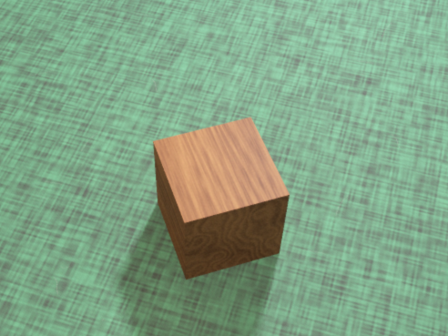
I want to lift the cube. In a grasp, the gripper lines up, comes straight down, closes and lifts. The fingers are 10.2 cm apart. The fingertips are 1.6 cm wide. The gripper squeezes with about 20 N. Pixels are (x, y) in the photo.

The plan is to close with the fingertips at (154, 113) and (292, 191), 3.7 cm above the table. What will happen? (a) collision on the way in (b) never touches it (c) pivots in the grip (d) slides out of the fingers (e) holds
d
